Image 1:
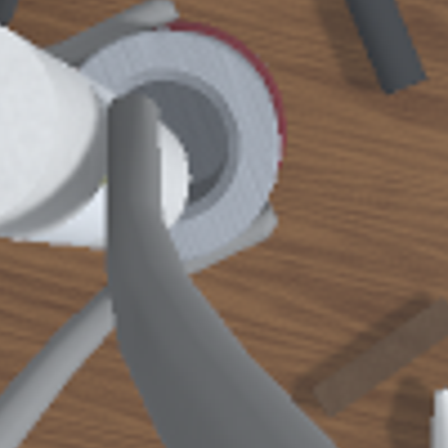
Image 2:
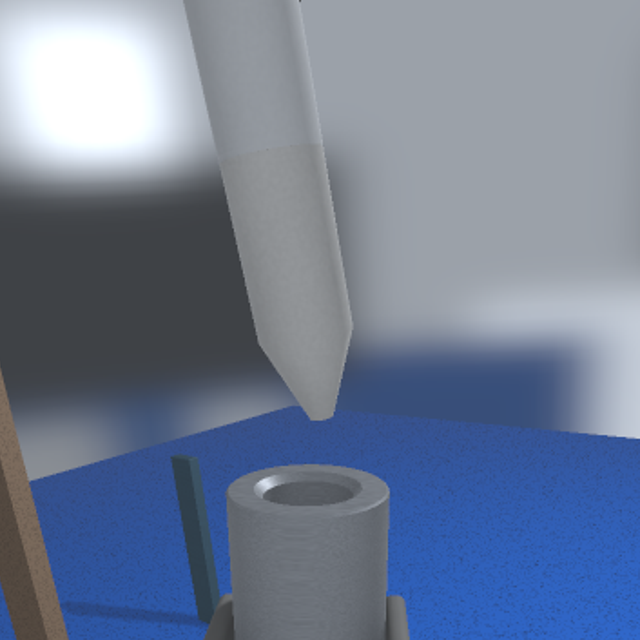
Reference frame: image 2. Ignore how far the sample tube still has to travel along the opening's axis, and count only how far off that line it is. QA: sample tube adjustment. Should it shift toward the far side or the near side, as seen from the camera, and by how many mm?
Far side, 3.5 mm

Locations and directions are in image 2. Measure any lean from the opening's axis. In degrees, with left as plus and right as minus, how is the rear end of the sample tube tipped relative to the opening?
+10°

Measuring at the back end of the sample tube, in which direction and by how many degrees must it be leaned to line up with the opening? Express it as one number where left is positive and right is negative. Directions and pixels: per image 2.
-10°

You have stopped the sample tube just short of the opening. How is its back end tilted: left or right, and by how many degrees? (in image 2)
Left, 10°

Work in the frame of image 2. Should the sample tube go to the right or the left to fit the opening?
It should go to the left.

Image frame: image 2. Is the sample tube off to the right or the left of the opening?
It's off to the right.

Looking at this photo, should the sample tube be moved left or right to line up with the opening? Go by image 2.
It should be moved left.
